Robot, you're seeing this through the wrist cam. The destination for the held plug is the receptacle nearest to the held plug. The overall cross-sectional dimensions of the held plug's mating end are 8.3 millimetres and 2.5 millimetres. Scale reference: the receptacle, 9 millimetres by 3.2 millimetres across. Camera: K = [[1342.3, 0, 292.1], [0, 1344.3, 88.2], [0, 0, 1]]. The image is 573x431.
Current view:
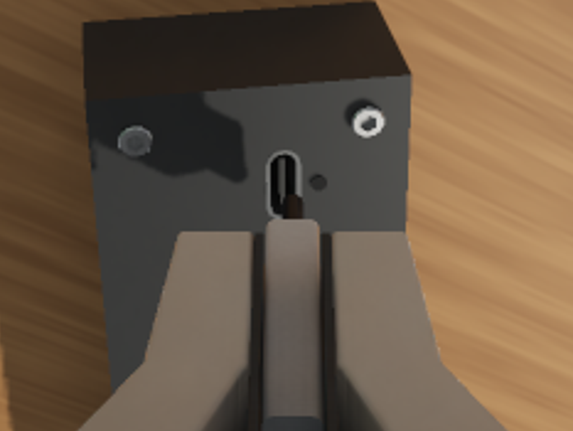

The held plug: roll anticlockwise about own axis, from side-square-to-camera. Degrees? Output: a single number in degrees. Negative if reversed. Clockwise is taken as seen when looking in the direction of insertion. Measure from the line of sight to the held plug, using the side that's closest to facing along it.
0

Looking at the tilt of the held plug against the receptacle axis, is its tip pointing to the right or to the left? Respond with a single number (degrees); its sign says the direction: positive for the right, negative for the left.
10

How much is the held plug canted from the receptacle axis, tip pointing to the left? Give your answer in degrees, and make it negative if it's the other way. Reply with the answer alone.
-10

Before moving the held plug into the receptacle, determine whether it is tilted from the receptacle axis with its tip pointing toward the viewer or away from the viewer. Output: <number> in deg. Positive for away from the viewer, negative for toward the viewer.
-4

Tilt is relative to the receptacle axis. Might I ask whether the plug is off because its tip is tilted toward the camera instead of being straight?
Yes

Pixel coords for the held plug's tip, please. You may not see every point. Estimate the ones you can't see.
x=292, y=220

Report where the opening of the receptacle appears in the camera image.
x=283, y=185

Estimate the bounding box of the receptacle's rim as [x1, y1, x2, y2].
[270, 154, 296, 215]

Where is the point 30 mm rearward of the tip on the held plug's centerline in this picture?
x=292, y=412

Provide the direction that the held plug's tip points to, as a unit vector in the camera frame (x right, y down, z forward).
[0.00, -0.56, 0.83]

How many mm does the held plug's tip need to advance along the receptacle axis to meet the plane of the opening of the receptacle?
7.7 mm

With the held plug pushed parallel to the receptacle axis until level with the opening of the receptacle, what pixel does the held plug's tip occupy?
x=283, y=185

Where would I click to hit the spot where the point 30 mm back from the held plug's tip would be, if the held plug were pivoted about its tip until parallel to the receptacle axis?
x=338, y=388

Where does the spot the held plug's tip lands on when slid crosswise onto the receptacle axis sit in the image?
x=292, y=219
